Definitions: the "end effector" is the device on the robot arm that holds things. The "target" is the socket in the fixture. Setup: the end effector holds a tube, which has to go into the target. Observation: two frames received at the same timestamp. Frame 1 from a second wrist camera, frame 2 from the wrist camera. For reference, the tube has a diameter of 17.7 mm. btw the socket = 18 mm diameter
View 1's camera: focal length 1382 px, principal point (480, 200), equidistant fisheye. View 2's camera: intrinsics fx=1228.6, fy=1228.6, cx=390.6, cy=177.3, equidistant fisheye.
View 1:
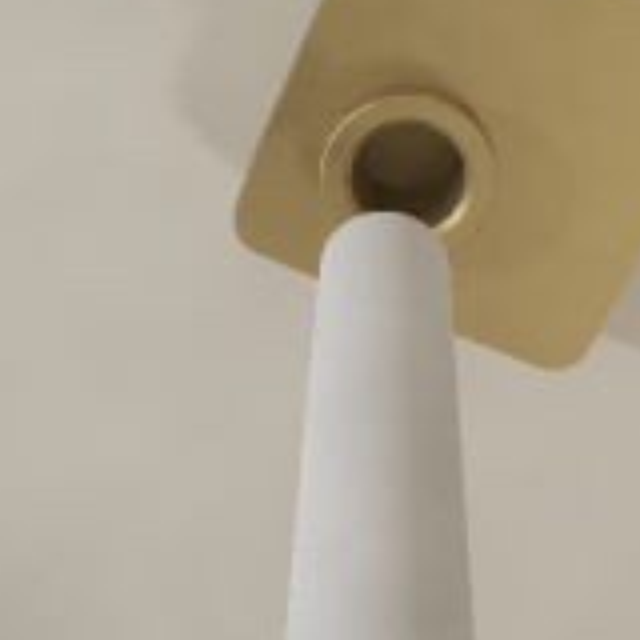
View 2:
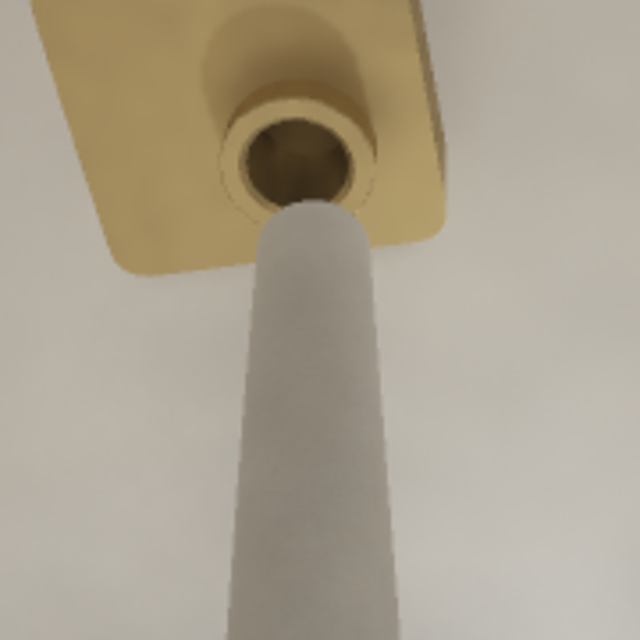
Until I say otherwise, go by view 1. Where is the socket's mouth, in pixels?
(408, 181)
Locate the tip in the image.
(384, 268)
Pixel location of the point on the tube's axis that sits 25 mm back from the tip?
(383, 367)
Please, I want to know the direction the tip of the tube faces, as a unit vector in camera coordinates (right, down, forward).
[-0.05, -0.44, 0.90]
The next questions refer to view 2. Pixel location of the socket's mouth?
(296, 169)
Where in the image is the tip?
(313, 251)
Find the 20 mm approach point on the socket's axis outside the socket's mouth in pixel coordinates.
(284, 230)
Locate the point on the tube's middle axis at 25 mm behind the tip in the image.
(313, 340)
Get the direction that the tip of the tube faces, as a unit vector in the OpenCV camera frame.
[-0.05, -0.44, 0.90]
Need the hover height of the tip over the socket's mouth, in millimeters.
25 mm
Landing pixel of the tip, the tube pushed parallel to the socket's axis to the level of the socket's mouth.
(325, 172)
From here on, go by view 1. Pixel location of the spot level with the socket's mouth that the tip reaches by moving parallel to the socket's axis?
(387, 205)
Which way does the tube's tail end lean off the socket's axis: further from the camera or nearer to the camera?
Further
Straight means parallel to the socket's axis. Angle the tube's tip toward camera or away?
away
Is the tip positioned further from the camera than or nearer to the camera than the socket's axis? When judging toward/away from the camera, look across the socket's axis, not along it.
Further
